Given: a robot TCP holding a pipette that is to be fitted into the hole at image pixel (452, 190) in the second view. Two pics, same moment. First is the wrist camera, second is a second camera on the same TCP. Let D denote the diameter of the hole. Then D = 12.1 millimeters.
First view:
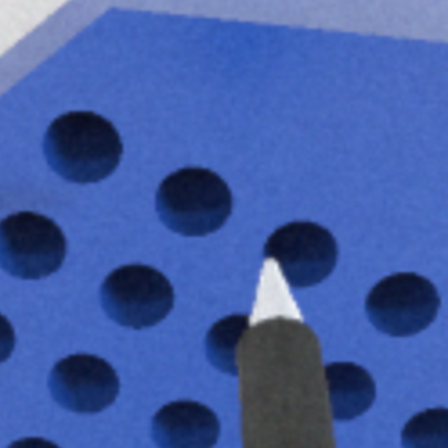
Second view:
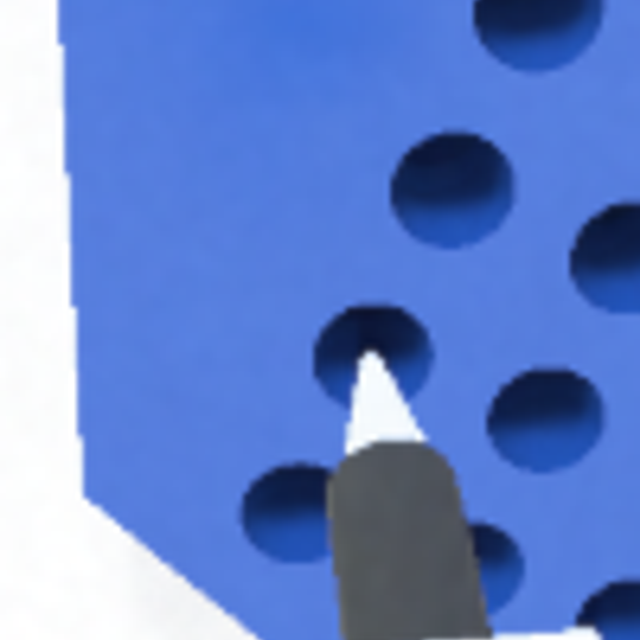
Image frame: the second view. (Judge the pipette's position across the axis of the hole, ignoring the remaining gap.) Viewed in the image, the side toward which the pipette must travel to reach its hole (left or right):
Right

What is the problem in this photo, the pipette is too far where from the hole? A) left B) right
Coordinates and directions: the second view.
A

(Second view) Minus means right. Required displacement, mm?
-11 mm

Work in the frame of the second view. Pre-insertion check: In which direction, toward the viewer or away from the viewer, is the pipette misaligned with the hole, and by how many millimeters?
Away from the viewer, 5 mm
